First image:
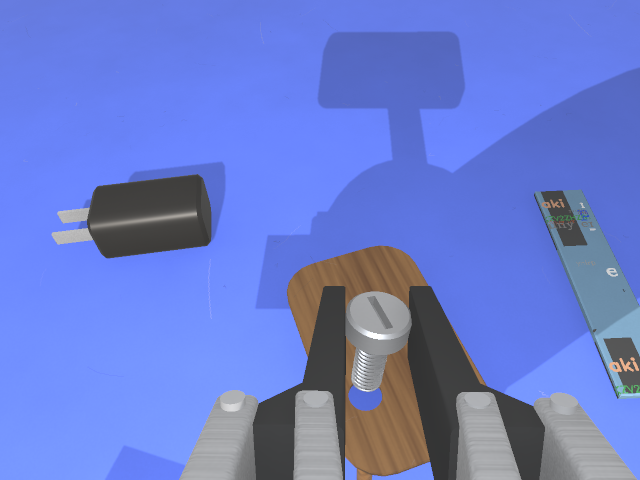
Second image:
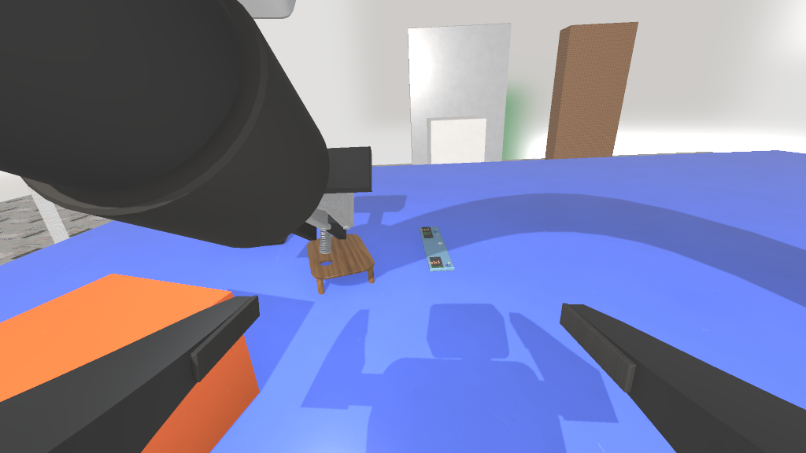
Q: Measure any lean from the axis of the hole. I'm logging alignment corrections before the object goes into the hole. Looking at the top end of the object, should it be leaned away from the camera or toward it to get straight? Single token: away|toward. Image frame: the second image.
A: toward

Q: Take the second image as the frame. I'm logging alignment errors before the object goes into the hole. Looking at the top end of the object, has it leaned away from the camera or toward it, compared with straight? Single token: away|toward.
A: away

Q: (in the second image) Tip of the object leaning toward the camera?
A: Yes

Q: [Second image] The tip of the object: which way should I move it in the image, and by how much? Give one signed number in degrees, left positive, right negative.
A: -10°

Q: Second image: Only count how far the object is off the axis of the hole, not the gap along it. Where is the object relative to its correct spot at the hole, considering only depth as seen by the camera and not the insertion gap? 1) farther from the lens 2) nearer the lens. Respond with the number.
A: 1

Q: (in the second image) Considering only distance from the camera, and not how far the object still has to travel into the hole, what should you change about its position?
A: Move it closer to the camera
